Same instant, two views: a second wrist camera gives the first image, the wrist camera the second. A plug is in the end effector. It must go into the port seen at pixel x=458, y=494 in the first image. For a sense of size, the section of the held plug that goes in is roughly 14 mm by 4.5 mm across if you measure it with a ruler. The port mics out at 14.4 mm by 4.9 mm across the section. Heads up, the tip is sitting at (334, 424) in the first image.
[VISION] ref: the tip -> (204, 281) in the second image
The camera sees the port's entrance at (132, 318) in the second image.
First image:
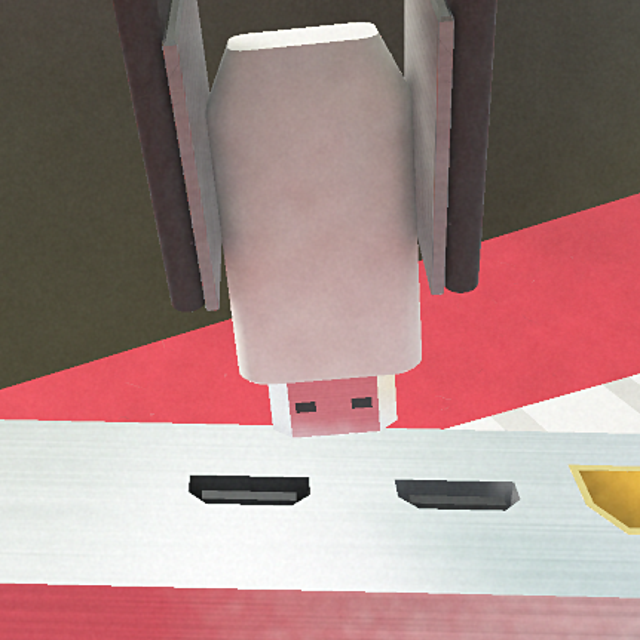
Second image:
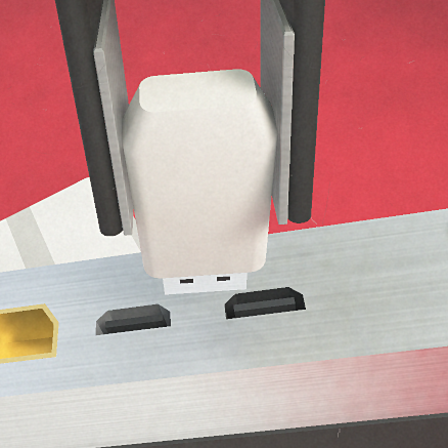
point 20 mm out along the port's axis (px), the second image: (105, 262)
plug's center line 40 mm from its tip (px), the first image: (306, 87)
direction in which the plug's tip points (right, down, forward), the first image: [0.11, 0.91, 0.40]
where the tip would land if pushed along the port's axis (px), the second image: (212, 308)
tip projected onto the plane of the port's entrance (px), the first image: (330, 492)
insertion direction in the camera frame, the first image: [-0.02, 0.91, 0.41]
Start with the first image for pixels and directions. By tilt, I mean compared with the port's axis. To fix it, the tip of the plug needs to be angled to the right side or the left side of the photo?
It needs to be angled to the left side.
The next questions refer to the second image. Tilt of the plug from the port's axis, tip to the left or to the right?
left
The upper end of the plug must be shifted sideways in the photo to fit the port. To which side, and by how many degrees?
Left, 7°
